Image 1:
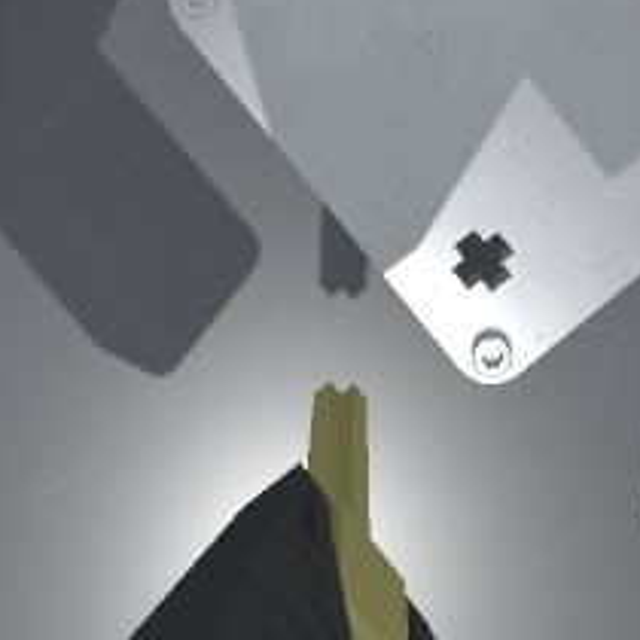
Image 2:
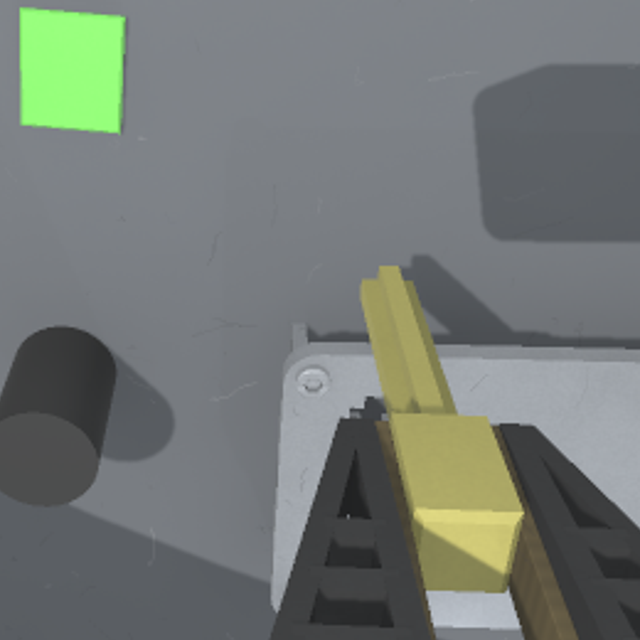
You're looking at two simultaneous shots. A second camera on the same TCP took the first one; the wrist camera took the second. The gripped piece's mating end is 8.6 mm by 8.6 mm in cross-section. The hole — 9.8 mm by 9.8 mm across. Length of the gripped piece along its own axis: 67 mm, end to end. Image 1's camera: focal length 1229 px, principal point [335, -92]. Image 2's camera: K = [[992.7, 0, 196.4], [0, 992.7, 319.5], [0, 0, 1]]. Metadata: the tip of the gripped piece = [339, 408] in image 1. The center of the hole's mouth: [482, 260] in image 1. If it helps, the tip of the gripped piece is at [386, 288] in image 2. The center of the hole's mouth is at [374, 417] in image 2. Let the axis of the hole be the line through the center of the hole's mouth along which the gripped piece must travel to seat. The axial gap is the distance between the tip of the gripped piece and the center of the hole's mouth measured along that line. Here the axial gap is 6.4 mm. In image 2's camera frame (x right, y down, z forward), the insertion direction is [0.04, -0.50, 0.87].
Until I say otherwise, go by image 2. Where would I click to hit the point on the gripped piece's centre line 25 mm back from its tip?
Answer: [407, 364]
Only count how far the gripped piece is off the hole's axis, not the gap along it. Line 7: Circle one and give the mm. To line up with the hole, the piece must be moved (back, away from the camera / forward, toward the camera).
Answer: Back, away from the camera, 31 mm
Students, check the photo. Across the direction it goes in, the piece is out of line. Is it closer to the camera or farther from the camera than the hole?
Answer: Closer
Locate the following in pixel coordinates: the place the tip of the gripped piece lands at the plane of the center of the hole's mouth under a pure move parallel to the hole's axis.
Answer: [381, 271]
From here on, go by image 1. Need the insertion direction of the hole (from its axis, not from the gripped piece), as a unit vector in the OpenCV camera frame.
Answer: [0.00, 0.00, 1.00]
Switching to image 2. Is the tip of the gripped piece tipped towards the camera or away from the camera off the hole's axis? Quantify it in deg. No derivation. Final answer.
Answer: 1.0° away
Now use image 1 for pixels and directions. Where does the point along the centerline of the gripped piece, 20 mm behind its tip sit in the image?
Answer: [337, 466]
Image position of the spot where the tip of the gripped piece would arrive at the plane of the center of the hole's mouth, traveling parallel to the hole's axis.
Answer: [339, 392]
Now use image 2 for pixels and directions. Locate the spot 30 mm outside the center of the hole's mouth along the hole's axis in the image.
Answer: [395, 522]
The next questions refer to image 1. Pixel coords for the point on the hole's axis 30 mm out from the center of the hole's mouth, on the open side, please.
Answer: [508, 322]
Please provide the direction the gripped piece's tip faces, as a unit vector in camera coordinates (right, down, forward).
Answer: [0.02, -0.01, 1.00]
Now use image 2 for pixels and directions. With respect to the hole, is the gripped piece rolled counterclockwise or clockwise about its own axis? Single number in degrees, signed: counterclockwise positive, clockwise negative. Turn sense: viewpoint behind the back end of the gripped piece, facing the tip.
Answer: -0.8
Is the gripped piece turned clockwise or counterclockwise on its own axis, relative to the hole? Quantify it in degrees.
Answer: 0.8° clockwise
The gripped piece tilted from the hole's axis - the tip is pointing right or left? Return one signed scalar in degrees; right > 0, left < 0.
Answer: -0.5
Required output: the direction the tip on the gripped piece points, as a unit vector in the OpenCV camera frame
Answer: [0.04, -0.48, 0.87]
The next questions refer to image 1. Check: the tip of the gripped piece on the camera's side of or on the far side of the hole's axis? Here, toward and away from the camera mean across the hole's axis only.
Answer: Far side
